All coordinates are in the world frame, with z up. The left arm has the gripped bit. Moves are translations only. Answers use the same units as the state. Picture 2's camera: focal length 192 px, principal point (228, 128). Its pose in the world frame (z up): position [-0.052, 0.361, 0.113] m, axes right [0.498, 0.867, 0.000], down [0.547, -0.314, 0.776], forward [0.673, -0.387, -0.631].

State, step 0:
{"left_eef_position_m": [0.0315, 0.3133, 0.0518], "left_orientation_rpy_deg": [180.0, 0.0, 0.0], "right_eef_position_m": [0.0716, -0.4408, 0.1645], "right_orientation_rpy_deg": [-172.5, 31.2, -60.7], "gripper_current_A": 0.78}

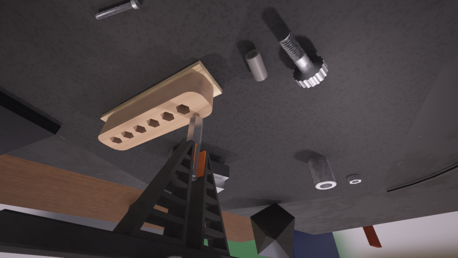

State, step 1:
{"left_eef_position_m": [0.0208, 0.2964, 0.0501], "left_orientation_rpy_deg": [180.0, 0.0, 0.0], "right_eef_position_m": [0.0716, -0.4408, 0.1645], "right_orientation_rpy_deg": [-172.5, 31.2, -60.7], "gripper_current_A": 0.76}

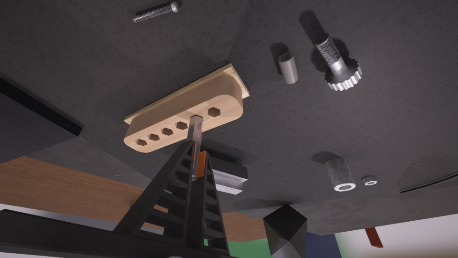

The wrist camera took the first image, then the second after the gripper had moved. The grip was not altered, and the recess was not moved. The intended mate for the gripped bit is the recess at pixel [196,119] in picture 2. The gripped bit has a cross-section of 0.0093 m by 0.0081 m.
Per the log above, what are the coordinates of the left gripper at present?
[0.0208, 0.2964, 0.0501]
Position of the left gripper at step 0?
[0.0315, 0.3133, 0.0518]
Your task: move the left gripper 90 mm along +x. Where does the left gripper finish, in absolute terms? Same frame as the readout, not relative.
[0.1108, 0.2964, 0.0501]
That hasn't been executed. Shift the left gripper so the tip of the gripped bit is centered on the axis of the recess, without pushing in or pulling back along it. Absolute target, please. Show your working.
Now at [0.0208, 0.2964, 0.0501]
Move by [-0.0001, 0.0001, 0.0000]
x: 0.0208 - 0.0001 = 0.0207
y: 0.2964 + 0.0001 = 0.2965
z: 0.0501 + 0.0000 = 0.0501
=> [0.0207, 0.2965, 0.0501]
